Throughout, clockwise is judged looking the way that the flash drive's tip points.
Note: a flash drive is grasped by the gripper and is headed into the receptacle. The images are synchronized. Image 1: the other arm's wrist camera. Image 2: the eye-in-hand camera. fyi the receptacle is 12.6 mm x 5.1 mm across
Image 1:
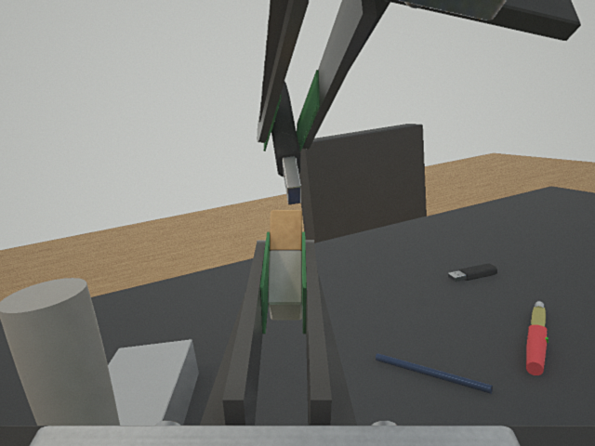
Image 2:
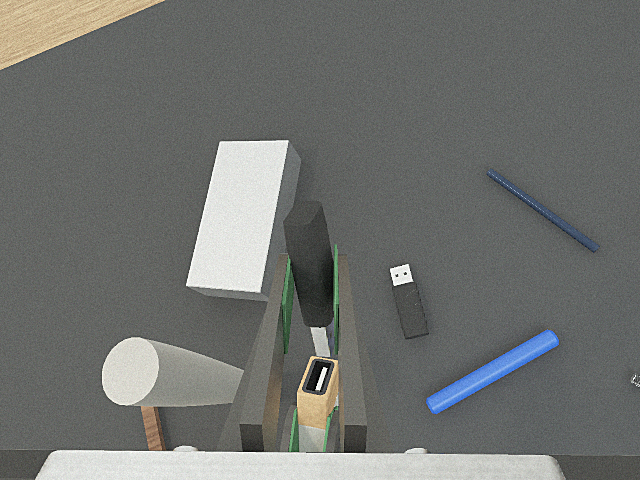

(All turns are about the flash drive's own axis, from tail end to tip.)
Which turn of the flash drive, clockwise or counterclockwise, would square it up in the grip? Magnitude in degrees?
14° counterclockwise

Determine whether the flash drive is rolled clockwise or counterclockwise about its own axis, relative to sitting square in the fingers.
clockwise
